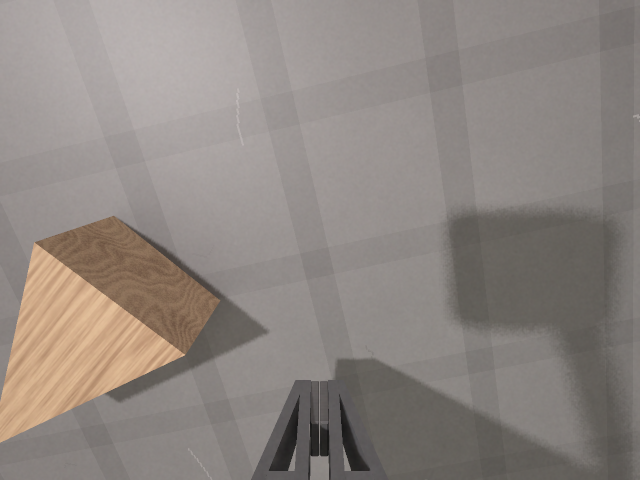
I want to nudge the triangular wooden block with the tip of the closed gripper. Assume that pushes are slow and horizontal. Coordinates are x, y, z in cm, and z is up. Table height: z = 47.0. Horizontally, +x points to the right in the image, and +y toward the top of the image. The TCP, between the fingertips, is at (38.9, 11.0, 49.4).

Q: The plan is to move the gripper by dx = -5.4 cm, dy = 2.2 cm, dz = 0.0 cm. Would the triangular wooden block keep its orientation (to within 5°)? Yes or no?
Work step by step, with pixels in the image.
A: The push goes from (319, 396) to (130, 331).
In the image, it goes mostly left.
The center of mass is at (106, 322). Projected to the push's height, it's at (91, 335).
The push's line passes above the center of mass.
Pushing left, above the center of mass, turns it counterclockwise.
Answer: No

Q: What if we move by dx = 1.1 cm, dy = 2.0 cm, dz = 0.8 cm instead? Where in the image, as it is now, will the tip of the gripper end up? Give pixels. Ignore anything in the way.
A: (362, 354)

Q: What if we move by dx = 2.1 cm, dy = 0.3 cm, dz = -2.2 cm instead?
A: (377, 346)

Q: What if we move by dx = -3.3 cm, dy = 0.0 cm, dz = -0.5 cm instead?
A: (213, 385)

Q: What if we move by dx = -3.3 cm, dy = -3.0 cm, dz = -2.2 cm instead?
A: (234, 423)
